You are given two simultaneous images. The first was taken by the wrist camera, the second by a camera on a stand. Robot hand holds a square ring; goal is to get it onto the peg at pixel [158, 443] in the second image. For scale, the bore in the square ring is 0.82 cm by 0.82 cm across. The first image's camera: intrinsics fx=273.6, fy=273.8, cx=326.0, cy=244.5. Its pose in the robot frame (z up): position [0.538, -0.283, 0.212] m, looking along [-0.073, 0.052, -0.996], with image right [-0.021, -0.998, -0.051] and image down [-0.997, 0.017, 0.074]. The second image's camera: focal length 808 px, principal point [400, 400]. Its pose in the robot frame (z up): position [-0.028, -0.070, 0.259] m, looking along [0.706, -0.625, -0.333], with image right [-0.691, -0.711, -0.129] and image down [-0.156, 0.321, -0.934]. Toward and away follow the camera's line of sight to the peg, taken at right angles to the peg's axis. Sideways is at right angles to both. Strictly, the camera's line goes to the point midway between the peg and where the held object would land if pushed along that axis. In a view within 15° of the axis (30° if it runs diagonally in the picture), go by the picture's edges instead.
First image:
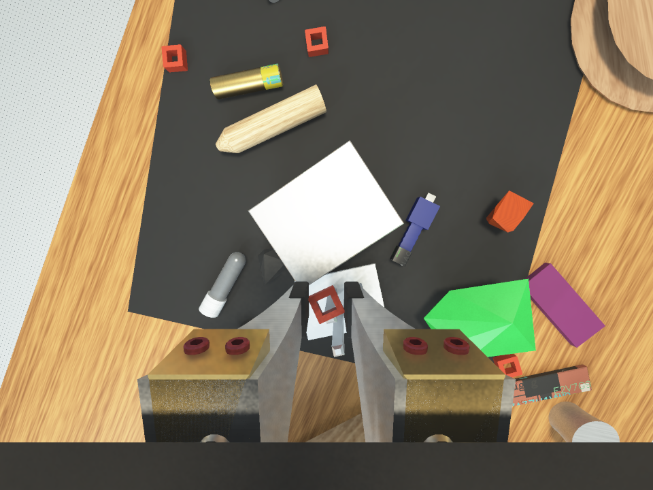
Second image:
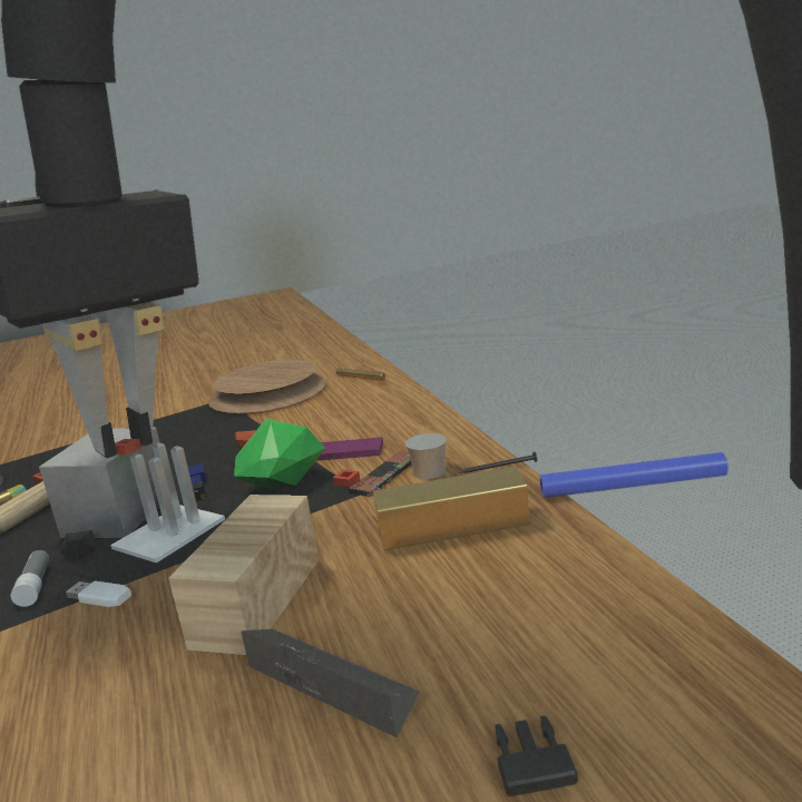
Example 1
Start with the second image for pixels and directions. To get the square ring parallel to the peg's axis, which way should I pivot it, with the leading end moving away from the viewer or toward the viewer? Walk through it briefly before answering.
If it were straight, the square ring would be seen about 71° from end-on
It's seen about 77° from end-on
Its rear end leans 77 - 71 = 6° away from the viewer, so its leading end points toward the viewer
Final answer: away
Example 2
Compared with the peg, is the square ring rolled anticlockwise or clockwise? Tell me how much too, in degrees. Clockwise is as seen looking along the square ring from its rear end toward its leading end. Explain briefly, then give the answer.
Across its leading end, its midline runs from [118, 451] to [134, 451]
Matched to the peg, that would run from [120, 450] to [133, 452]
So it's rolled about 12° anticlockwise
Final answer: 12° anticlockwise
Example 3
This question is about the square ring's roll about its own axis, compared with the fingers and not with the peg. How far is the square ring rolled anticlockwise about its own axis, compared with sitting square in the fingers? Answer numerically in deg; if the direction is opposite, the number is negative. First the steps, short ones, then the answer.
Across its leading end, its midline runs from [118, 451] to [134, 451]
Square in the fingers, that would run from [122, 450] to [131, 452]
So it's rolled about 25° anticlockwise
Final answer: 25
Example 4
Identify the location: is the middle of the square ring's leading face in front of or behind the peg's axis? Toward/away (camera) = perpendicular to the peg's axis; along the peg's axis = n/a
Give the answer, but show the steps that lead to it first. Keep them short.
The second image: leading end at [126, 451], peg at [158, 443]
The first image: leading end at [326, 302], peg at [364, 311]
Let g be the gap along the axis, d the offset away from the second image's camera, and s the offset to the right in the second image
s ≈ -21.6 mm
In the second image it looks -0.1 mm out along the axis: 0.94 g + 0.33 d + 0.01 s = -0.1
In the first image it looks -9.7 mm out along the axis: 0.32 g - 0.76 d + 0.57 s = -9.7
Solving: g = 1.2 mm, d = -2.9 mm
Final answer: in front
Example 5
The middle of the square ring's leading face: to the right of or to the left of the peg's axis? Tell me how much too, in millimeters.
21.6 mm left
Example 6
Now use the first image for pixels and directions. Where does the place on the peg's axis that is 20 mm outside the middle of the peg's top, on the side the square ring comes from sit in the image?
[368, 324]
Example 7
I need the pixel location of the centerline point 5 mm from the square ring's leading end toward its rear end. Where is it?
[326, 304]
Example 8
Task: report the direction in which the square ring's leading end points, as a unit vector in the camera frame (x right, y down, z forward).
[-0.01, 0.01, 1.00]
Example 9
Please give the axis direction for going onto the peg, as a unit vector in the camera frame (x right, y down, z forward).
[0.05, -0.07, 1.00]
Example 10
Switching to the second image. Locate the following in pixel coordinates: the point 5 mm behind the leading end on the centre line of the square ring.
[124, 444]
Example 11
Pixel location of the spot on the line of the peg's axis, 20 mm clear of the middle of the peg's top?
[151, 417]
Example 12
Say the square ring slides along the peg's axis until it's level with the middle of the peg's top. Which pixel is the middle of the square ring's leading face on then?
[126, 453]
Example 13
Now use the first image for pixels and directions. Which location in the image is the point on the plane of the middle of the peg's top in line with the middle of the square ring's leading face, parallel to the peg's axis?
[326, 302]
